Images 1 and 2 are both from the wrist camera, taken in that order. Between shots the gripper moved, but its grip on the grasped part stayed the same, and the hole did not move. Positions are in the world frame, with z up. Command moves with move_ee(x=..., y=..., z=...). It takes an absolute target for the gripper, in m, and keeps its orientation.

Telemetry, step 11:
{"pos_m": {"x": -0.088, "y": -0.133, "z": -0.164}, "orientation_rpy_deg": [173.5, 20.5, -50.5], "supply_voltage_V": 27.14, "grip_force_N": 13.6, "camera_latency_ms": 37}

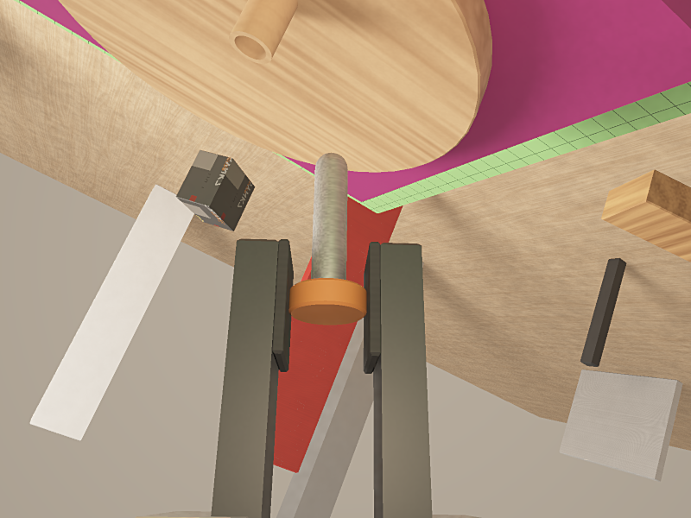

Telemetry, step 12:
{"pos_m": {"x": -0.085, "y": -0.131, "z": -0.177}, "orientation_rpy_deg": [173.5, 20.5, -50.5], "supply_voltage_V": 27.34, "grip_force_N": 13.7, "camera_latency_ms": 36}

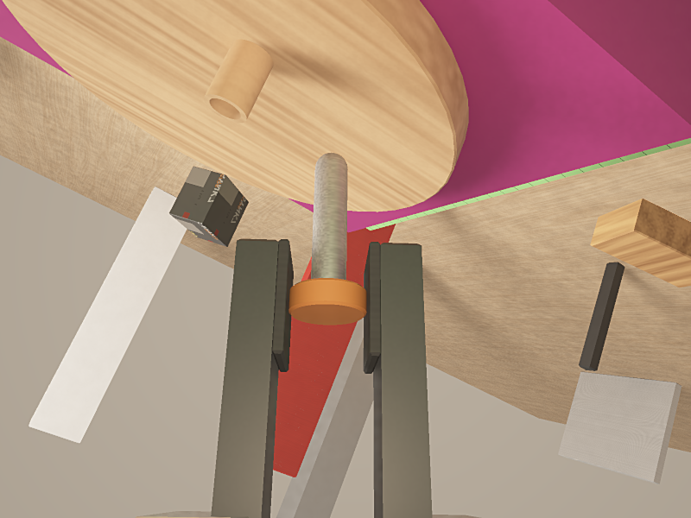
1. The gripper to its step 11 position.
move_ee(x=-0.088, y=-0.133, z=-0.164)
